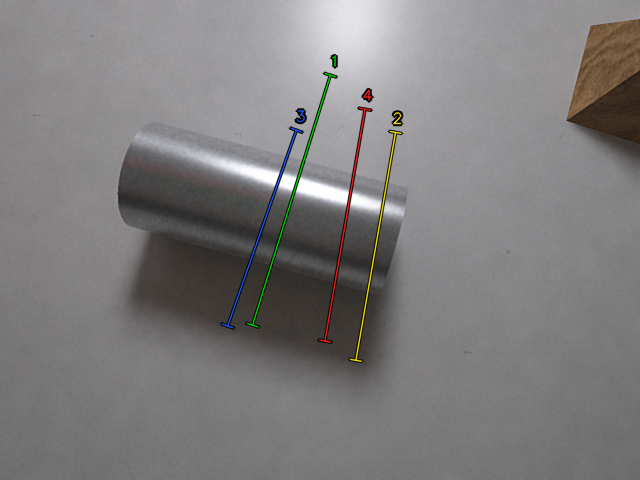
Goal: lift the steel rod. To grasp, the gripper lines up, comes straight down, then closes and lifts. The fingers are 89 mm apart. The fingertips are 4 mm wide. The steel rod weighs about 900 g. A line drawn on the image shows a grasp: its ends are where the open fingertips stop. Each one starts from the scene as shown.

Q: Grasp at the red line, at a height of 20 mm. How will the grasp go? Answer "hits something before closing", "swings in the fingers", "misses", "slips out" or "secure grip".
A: swings in the fingers

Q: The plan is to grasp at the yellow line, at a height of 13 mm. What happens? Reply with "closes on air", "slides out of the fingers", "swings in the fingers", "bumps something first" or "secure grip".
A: swings in the fingers
